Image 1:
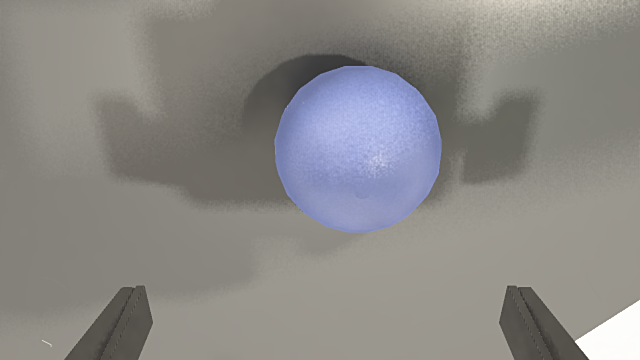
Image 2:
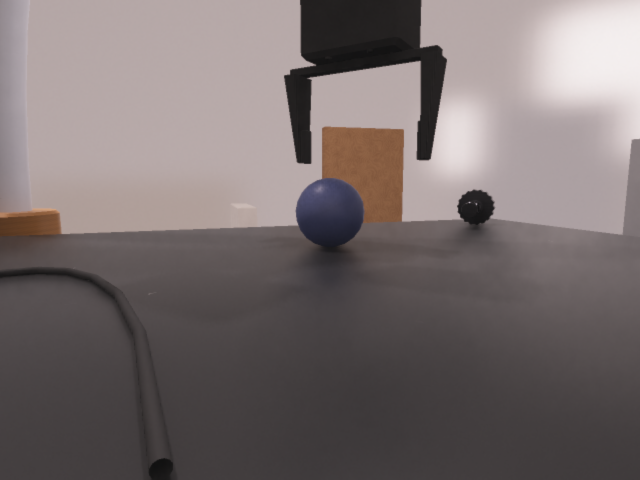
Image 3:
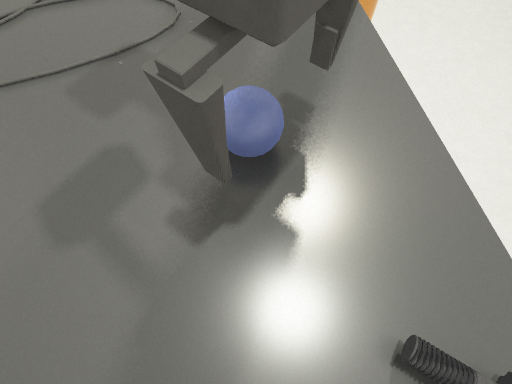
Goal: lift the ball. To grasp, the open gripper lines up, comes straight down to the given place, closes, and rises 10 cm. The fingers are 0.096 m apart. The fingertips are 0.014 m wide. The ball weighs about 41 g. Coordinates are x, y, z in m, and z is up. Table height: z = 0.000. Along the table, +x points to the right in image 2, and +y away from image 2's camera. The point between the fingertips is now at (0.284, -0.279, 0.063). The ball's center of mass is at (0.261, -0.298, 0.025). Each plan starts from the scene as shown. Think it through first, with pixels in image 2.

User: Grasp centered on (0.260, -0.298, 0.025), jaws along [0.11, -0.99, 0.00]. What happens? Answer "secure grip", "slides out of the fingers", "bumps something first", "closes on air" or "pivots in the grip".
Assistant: Open fingertips: (321, 208) and (339, 218)
Their height above the table: 0.025 m
Way in: clear.
The fingers overlap it by 0.026 m from their tips.
Width at the pads: 0.050 m
Once gripped, the pads press on it head-on.
Weight: about 41 g
Center of mass: (329, 212), 0.001 m horizontally from the middle of where it's gripped
The pads can hold that.
Answer: secure grip

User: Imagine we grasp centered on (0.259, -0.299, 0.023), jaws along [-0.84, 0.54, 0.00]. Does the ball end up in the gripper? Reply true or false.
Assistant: Open fingertips: (276, 213) and (386, 218)
Their height above the table: 0.023 m
Way in: clear.
The fingers overlap it by 0.028 m from their tips.
Width at the pads: 0.050 m
Once gripped, the pads press on it head-on.
Weight: about 41 g
Center of mass: (329, 212), 0.001 m horizontally from the middle of where it's gripped
The pads can hold that.
Answer: true

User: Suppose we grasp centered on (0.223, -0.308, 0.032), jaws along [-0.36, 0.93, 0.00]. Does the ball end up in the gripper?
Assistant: Open fingertips: (261, 201) and (297, 208)
Their height above the table: 0.032 m
Way in: clear.
Between the pads: nothing. They close 0.008 m to the side of it.
Answer: No

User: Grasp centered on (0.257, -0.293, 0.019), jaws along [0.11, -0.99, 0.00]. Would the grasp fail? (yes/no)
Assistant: Open fingertips: (318, 214) and (333, 226)
Their height above the table: 0.019 m
Way in: clear.
The fingers overlap it by 0.032 m from their tips.
Width at the pads: 0.050 m
Once gripped, the pads press on it head-on.
Weight: about 41 g
Center of mass: (329, 212), 0.003 m horizontally from the middle of where it's gripped
The pads can hold that.
Answer: no
